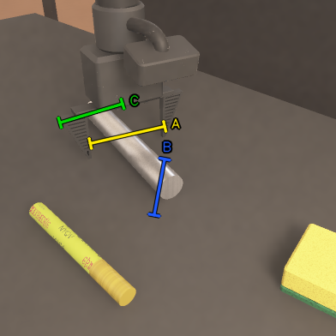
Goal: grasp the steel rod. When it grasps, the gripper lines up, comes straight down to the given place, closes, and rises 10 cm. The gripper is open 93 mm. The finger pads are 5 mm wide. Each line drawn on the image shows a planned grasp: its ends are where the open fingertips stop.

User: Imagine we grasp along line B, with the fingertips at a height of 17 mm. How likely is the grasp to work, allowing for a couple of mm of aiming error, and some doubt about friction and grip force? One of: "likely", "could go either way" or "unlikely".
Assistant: unlikely
